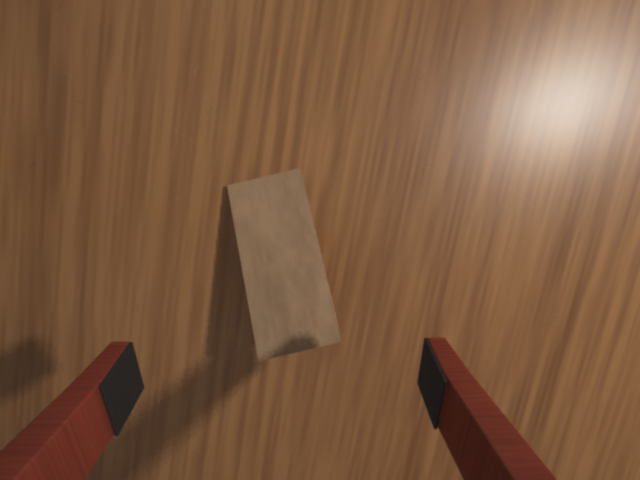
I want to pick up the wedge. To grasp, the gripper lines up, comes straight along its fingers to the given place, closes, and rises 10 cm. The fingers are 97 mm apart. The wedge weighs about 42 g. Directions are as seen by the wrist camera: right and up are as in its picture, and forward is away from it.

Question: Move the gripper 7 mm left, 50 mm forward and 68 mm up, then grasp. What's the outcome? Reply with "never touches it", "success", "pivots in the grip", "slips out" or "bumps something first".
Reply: never touches it
